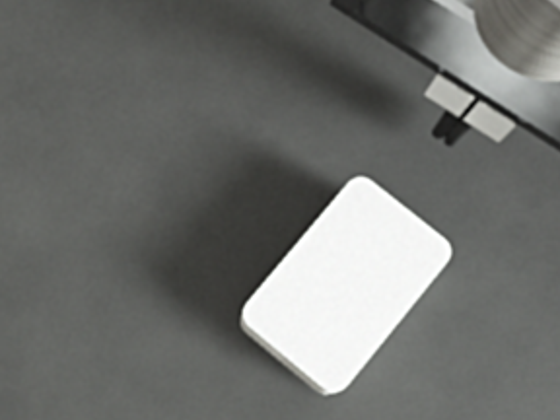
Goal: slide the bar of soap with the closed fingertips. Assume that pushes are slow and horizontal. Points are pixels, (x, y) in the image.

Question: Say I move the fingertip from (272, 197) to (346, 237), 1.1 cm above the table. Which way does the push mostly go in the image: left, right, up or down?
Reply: right

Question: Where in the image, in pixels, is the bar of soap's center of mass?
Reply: (342, 287)

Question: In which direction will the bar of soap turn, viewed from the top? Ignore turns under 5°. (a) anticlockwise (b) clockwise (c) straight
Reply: b
